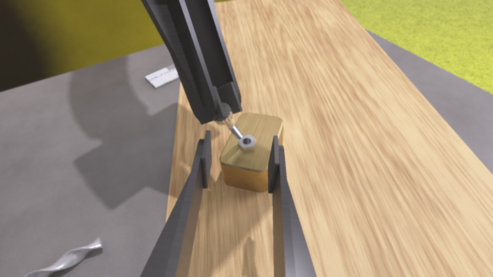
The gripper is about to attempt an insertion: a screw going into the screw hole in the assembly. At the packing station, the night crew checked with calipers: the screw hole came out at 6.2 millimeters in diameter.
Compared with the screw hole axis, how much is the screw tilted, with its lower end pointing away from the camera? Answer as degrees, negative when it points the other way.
+20.8
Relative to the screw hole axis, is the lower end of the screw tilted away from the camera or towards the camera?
away
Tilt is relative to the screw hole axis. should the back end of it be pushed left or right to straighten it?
right
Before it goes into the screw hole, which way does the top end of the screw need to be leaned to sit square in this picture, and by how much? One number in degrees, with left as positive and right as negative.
-13.2°
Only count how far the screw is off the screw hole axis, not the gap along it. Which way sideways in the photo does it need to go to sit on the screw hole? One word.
right
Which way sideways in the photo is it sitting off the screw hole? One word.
left
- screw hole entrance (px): (246, 141)
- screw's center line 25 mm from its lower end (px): (227, 120)
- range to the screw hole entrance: 19.3 cm
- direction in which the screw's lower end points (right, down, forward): [0.26, 0.34, 0.90]
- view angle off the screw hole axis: 43.9°
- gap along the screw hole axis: 6 mm
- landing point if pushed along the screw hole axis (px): (240, 142)
